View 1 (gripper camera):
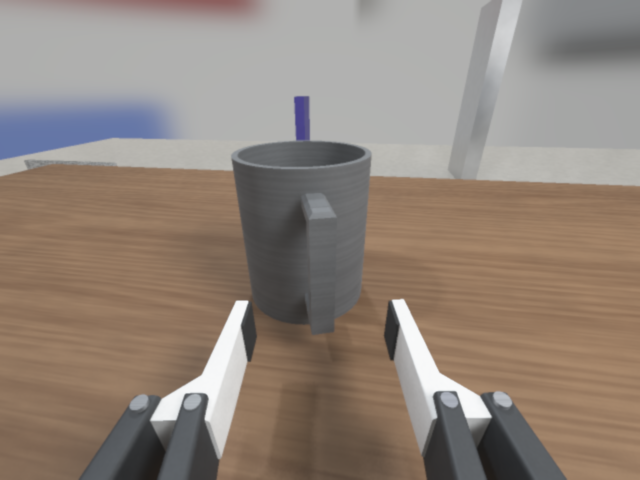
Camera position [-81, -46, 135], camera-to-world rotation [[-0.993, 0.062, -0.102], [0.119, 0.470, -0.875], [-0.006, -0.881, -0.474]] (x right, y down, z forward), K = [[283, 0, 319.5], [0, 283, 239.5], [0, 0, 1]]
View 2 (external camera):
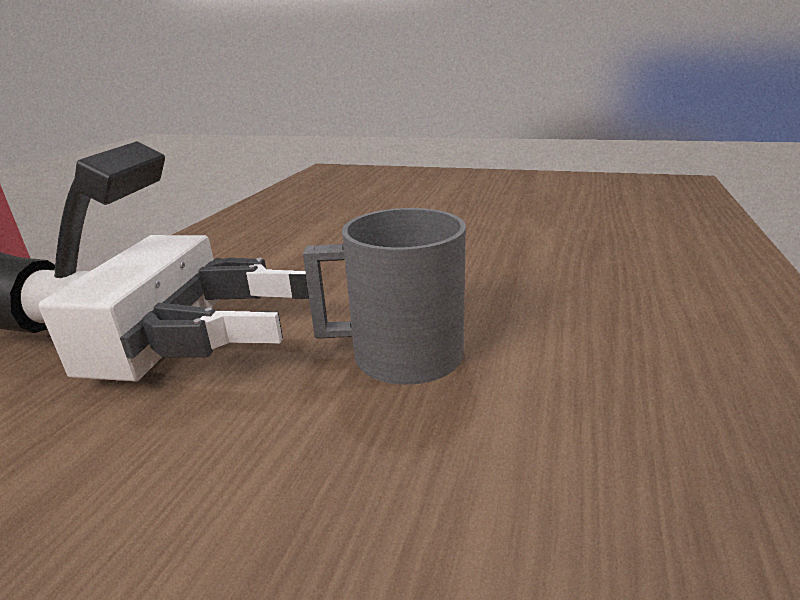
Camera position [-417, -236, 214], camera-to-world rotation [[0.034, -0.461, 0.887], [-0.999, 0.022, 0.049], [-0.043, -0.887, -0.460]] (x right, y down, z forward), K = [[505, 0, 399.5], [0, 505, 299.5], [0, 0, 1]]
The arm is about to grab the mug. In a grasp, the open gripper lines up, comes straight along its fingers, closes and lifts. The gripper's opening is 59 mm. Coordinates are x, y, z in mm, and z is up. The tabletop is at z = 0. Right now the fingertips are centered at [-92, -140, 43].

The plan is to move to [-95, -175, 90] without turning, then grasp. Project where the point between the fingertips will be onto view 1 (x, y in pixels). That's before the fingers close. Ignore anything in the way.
[317, 193]

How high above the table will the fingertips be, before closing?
90 mm

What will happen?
It's held firmly, and lifts cleanly.
